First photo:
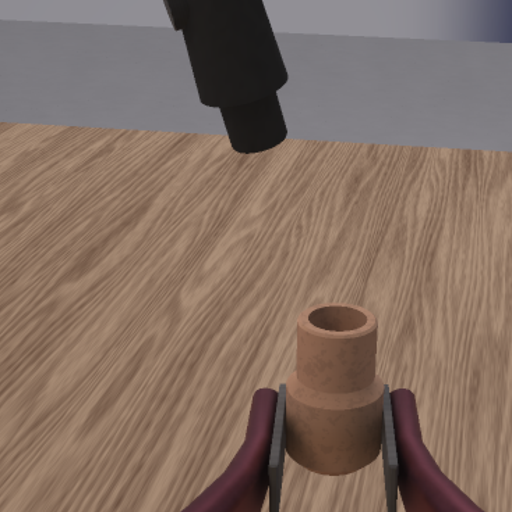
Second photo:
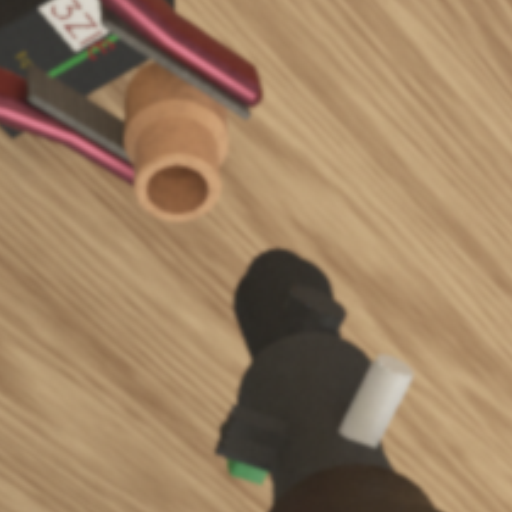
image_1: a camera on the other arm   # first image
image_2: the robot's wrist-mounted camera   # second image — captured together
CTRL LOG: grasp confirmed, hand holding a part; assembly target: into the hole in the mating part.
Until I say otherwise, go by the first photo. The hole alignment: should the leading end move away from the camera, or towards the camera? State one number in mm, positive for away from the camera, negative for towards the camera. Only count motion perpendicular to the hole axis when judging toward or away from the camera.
-6.5
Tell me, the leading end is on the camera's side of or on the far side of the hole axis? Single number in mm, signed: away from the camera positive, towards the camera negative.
6.5
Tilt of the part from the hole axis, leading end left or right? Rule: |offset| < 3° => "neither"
Right
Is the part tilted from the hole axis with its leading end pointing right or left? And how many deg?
Right, 15°
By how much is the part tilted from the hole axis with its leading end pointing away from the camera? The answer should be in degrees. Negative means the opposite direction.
9
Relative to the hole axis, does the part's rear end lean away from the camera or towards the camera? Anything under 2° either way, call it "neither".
Towards
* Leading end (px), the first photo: [260, 140]
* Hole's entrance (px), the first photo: [337, 318]
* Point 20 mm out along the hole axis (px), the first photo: [342, 190]
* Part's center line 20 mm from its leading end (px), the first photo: [220, 8]
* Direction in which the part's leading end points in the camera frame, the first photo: [0.21, 0.83, 0.52]
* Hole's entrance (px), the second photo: [177, 190]
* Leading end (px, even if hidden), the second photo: [276, 276]
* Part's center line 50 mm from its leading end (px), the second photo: [326, 458]
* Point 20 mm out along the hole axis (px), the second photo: [179, 281]
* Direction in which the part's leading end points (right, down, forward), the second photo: [-0.21, -0.41, 0.89]
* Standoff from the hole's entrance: 25.2 mm
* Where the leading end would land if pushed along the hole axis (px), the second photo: [267, 160]
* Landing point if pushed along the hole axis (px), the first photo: [259, 299]
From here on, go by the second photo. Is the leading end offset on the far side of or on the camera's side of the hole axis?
Camera's side
